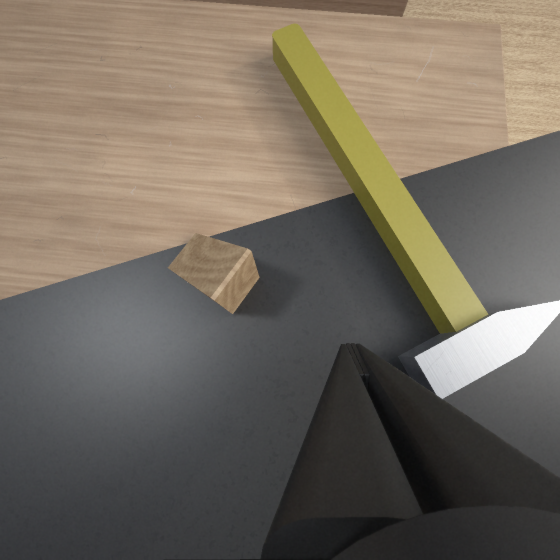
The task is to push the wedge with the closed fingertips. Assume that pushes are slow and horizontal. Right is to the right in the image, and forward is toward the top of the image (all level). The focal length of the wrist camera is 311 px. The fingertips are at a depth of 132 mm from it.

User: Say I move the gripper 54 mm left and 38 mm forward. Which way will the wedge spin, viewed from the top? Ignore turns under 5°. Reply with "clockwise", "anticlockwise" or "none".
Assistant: none

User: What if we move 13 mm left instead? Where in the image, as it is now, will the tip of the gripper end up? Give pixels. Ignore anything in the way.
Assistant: (318, 359)

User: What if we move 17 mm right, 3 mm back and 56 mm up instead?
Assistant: (468, 379)
